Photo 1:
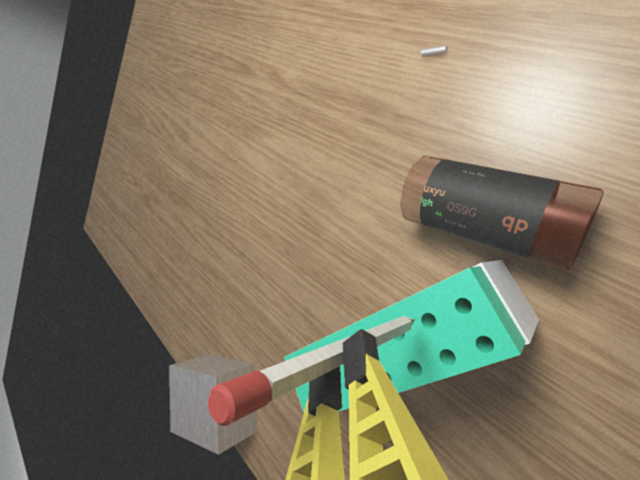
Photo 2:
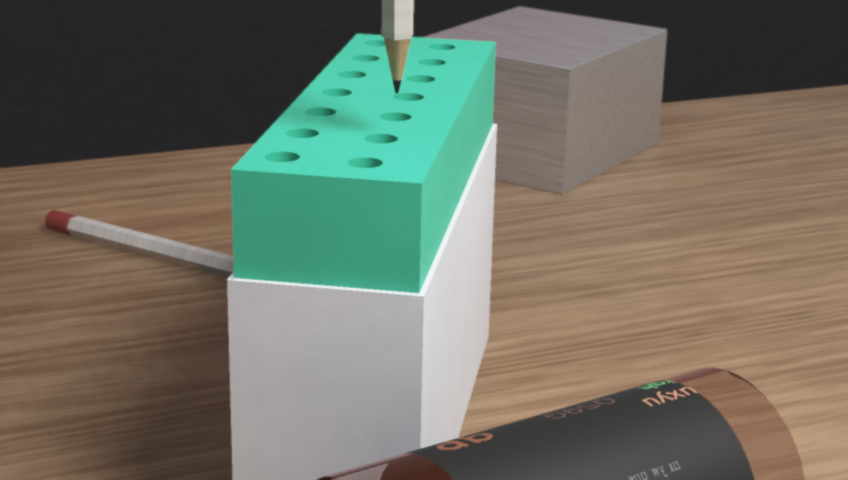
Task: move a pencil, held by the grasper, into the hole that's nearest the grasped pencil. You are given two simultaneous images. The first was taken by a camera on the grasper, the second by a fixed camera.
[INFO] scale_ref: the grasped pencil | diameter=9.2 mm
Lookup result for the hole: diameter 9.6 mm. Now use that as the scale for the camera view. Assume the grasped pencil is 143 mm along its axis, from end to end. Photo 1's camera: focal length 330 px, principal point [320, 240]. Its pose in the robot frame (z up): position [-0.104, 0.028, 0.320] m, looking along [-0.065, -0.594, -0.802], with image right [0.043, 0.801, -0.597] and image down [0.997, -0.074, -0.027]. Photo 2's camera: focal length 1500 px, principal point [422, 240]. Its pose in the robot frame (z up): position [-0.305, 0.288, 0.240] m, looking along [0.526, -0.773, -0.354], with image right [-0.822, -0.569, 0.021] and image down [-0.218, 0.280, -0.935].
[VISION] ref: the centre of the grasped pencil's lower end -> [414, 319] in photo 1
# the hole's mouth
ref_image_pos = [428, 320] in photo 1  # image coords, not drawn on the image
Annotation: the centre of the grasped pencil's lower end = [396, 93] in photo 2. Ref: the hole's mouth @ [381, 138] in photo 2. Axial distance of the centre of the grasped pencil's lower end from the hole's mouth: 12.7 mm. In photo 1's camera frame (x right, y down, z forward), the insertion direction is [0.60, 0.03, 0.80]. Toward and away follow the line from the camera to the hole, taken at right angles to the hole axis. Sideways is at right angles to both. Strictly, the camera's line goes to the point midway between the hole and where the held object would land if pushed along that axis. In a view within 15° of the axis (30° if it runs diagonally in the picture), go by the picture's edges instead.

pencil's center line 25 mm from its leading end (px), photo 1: [399, 326]
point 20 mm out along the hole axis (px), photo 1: [416, 326]
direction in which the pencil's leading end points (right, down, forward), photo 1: [0.55, 0.06, 0.83]
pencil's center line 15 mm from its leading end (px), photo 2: [397, 41]
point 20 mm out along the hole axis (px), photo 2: [382, 69]
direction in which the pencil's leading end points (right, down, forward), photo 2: [-0.02, 0.91, 0.41]
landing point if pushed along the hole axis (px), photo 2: [396, 136]
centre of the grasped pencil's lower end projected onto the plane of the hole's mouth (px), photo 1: [421, 316]
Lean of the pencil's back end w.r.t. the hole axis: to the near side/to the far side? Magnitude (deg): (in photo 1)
3° to the near side
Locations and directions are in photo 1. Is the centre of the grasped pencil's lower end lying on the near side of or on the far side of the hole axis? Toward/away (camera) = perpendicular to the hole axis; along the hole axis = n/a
far side
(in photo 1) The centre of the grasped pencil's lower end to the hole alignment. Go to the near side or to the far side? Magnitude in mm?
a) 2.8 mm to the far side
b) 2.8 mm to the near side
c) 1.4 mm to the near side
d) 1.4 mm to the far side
b
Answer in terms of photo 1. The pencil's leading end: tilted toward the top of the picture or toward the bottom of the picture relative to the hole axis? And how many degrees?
0°
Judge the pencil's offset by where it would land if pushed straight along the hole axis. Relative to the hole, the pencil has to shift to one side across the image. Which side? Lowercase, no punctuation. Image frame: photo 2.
left
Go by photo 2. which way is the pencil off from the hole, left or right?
right
